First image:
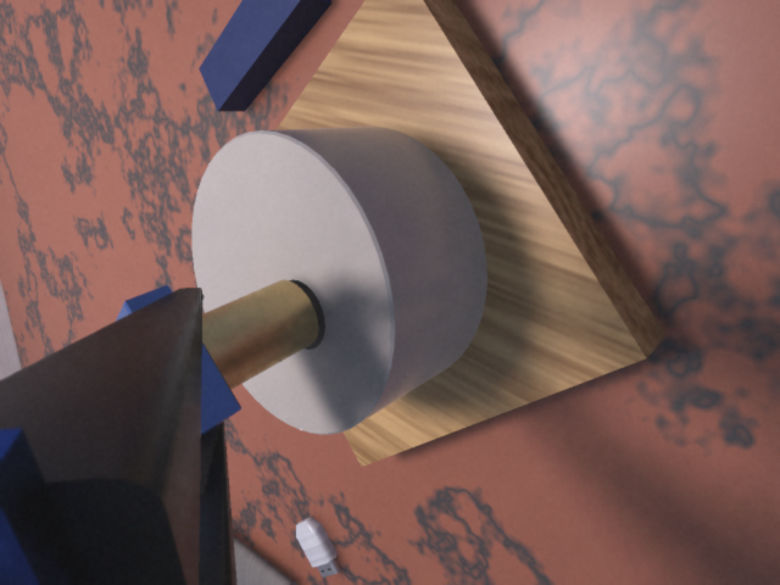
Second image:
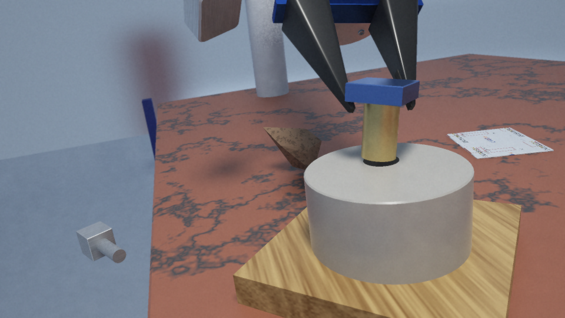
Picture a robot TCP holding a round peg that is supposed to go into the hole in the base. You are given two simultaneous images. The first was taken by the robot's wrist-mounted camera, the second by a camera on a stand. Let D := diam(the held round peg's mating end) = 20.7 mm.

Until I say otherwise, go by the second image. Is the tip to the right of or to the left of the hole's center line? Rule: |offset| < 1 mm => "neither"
Left
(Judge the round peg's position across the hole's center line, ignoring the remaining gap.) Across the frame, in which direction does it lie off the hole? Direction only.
left
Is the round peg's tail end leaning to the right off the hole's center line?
Yes
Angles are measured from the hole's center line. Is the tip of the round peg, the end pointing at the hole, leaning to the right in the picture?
No
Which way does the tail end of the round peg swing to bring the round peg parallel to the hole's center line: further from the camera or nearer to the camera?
Nearer
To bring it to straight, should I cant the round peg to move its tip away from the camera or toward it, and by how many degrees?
Tip away from the camera, 3°
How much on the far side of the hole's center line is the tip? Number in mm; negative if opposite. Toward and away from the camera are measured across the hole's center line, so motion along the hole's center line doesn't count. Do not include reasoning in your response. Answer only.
0
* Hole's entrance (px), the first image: [300, 315]
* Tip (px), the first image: [294, 313]
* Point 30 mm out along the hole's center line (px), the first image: [209, 348]
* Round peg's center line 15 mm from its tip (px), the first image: [251, 334]
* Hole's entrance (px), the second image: [381, 160]
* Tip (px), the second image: [378, 156]
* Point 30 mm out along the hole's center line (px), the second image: [378, 111]
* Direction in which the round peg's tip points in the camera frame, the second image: [0.00, 0.96, 0.29]
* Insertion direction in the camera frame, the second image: [0.12, 0.94, 0.31]
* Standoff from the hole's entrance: 3 mm
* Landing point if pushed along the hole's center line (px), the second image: [378, 160]
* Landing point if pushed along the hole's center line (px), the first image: [300, 310]
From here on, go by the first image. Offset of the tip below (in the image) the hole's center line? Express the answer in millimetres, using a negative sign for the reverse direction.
-1
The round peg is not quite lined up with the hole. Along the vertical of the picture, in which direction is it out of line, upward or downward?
Upward
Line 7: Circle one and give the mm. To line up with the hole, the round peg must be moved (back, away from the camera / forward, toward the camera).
Back, away from the camera, 1 mm
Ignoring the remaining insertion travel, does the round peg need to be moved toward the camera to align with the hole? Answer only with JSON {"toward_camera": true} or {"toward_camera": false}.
{"toward_camera": false}
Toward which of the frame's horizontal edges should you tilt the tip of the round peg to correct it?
Toward the bottom edge
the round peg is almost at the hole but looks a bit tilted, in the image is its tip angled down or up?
its tip is angled up.
